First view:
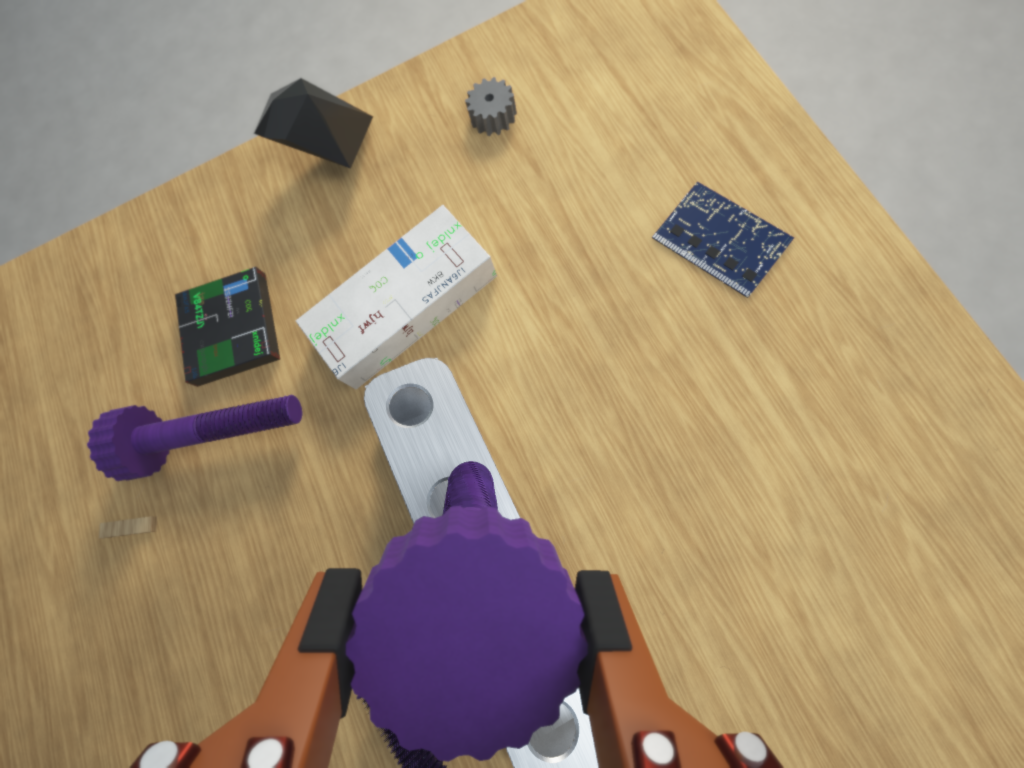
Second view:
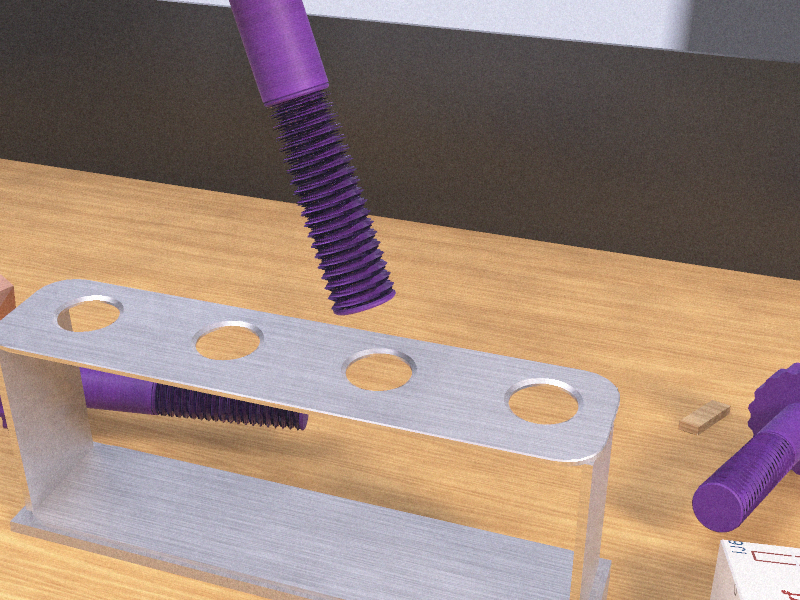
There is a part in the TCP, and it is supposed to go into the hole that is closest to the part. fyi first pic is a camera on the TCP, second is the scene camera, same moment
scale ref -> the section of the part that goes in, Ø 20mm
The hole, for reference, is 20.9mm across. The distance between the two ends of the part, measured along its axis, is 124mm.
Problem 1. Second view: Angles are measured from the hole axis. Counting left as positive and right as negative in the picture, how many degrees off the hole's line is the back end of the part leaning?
16°
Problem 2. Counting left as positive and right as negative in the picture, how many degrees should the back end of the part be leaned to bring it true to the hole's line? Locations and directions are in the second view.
-16°
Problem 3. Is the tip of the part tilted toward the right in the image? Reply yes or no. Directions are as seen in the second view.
yes
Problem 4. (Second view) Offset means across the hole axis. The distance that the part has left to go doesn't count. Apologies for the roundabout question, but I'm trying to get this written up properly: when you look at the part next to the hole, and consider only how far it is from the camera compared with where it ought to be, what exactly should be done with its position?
Move it farther from the camera
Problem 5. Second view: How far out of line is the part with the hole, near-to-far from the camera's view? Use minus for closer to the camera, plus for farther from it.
-8.6 mm
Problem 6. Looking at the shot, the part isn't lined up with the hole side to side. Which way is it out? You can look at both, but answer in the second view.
Left
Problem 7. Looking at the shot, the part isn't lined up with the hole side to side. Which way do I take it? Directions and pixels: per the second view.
Right
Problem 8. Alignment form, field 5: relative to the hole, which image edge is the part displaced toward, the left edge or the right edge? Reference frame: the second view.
Left edge
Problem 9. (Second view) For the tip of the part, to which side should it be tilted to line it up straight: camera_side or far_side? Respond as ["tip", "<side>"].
["tip", "far_side"]
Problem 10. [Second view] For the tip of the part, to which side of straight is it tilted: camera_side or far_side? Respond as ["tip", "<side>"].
["tip", "camera_side"]
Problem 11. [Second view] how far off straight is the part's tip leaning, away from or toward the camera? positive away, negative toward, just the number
-19°
